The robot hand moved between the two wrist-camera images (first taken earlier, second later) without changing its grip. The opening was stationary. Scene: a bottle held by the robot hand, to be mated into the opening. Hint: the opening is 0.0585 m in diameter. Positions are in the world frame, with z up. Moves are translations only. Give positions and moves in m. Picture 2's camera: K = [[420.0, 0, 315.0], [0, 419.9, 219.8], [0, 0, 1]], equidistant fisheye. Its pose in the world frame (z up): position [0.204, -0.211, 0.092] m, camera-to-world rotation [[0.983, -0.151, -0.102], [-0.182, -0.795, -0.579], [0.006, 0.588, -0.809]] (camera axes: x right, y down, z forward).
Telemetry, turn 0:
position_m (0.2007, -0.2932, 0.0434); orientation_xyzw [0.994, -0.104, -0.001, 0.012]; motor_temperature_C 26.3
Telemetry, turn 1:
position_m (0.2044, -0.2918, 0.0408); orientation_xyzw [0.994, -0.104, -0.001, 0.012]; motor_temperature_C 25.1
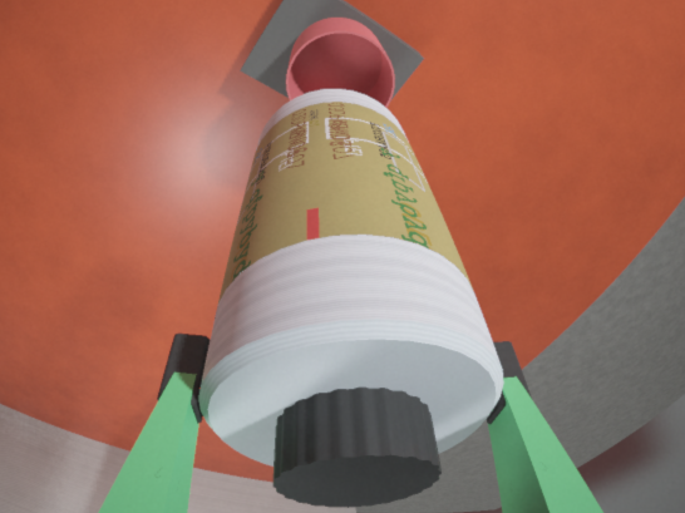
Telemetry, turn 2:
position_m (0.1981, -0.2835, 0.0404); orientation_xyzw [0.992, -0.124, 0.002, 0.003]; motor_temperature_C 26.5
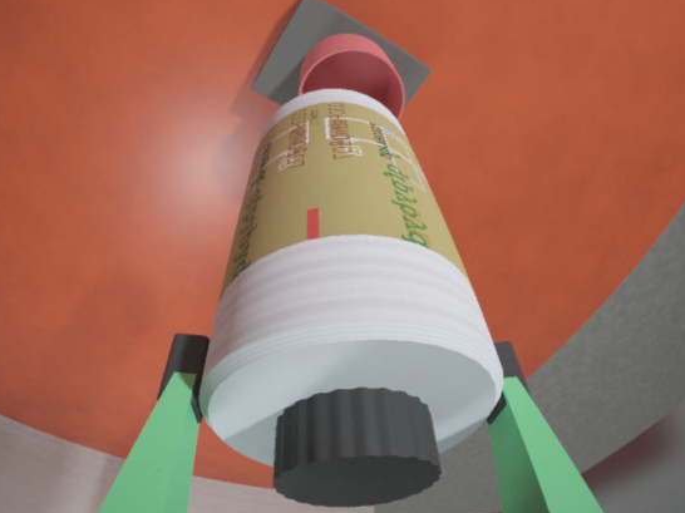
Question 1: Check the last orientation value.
[0.992, -0.124, 0.002, 0.003]
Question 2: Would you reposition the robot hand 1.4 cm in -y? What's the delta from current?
(0.0000, -0.0140, 0.0000)
